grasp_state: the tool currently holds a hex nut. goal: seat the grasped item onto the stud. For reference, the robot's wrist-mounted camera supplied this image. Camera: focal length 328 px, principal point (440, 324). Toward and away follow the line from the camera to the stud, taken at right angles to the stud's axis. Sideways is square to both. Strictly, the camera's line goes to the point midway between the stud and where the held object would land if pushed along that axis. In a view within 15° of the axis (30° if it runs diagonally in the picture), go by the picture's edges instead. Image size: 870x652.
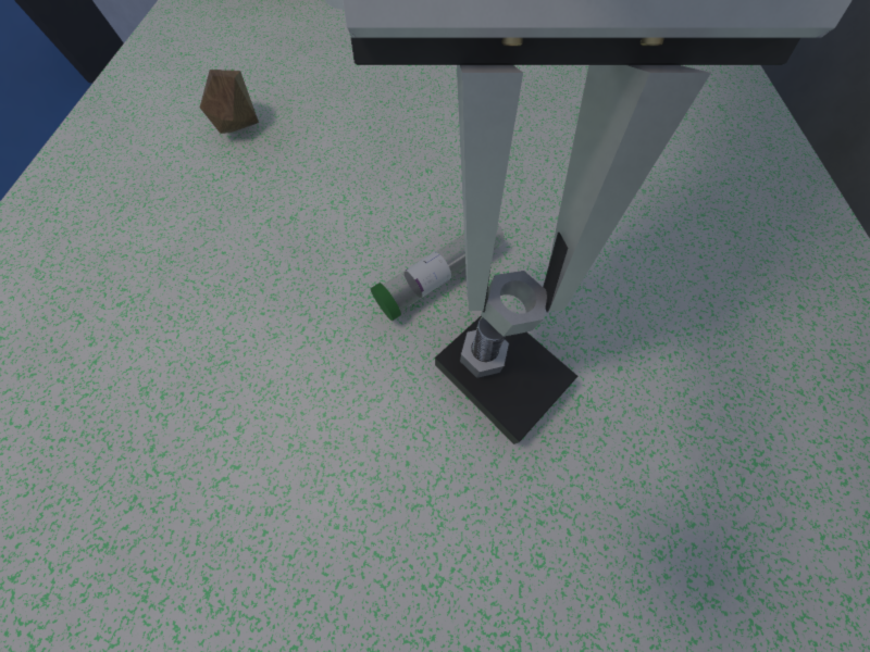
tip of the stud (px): (493, 326)
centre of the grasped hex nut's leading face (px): (509, 309)
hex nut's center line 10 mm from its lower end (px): (515, 300)
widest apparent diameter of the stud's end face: 29 px
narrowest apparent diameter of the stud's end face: 26 px
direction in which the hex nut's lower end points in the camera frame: [-0.11, 0.40, 0.91]
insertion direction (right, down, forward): [0.00, 0.41, 0.91]
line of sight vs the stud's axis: 26°
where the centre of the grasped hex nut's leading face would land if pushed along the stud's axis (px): (505, 317)
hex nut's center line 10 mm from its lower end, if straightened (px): (513, 300)
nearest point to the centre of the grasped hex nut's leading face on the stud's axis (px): (496, 318)
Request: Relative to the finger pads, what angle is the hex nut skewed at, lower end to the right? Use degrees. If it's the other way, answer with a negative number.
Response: -7
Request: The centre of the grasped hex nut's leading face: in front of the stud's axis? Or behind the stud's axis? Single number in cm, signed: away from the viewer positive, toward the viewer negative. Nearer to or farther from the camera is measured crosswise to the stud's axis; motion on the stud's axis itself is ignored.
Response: 0.71
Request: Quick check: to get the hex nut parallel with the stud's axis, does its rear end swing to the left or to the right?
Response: left
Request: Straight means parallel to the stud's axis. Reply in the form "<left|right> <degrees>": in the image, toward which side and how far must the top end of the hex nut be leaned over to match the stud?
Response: left 6
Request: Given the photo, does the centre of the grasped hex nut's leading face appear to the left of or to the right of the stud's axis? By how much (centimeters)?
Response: right, 0.43 cm
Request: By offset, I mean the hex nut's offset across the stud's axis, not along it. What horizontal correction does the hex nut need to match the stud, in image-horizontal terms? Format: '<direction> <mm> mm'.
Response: left 4.3 mm
